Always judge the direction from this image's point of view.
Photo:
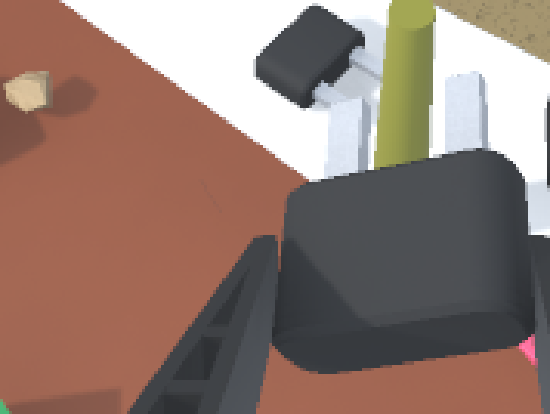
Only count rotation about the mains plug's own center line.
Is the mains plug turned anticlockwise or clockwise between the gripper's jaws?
Anticlockwise
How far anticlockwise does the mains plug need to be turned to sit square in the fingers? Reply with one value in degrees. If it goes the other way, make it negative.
-22
